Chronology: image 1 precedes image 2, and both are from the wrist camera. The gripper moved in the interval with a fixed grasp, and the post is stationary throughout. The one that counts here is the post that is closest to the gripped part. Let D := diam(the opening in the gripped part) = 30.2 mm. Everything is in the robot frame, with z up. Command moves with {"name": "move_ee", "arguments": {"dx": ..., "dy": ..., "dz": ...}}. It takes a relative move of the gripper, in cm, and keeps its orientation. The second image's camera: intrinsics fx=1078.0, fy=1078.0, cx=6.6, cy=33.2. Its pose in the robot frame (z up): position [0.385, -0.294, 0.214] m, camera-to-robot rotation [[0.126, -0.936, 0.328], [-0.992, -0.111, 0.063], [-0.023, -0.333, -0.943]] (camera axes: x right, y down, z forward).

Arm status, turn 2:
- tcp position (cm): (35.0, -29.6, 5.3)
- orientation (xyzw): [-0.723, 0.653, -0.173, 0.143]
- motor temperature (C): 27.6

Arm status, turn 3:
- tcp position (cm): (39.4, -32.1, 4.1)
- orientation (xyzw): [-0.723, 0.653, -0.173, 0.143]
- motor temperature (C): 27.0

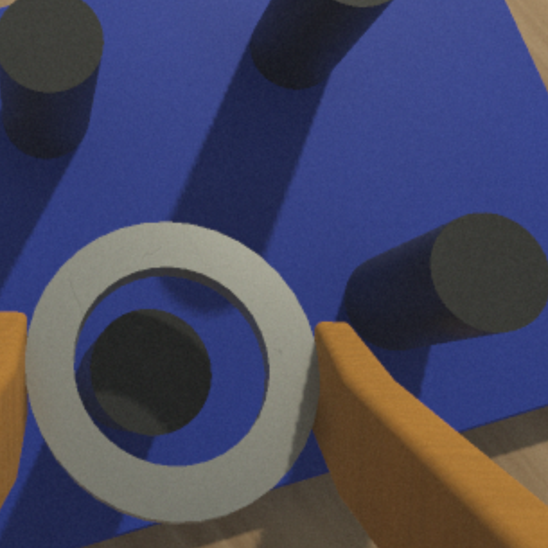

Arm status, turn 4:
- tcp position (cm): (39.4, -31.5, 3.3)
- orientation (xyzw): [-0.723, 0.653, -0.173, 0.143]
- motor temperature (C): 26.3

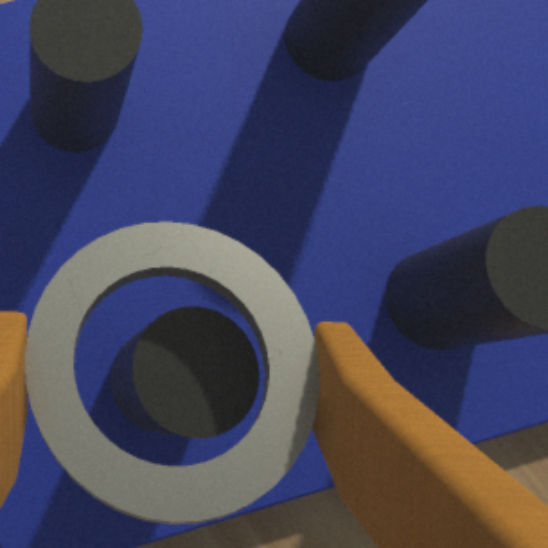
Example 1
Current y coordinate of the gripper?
-31.5 cm

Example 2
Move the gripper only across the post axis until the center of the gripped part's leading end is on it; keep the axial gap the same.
{"name": "move_ee", "arguments": {"dx": 0.1, "dy": -0.5, "dz": 0.0}}
